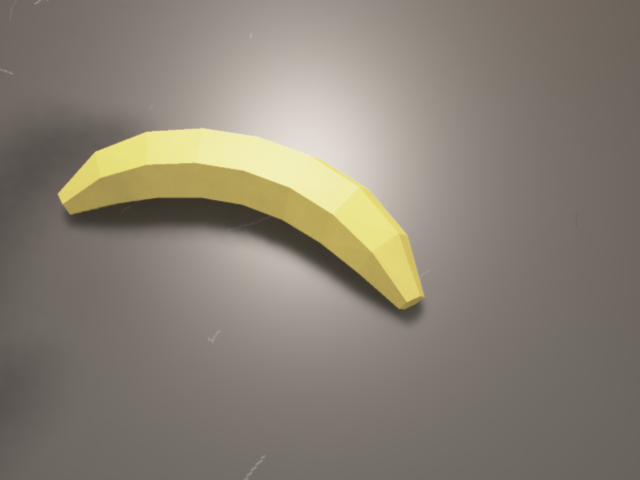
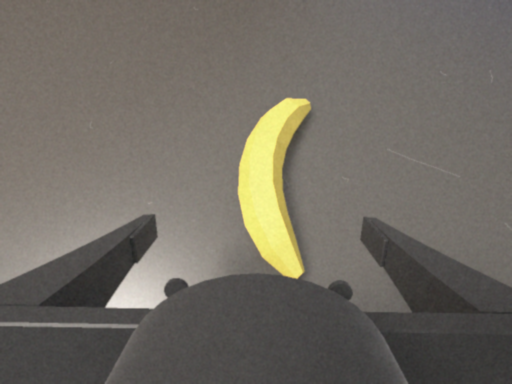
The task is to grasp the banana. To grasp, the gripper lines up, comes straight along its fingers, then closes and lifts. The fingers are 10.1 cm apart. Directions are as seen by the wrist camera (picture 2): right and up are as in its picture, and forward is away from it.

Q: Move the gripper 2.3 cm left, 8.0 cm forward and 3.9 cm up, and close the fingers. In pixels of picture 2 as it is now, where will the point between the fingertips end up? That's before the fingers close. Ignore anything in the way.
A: (229, 164)

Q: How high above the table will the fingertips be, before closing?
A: 1.7 cm

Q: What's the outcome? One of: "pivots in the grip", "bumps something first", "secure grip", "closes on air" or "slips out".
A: secure grip
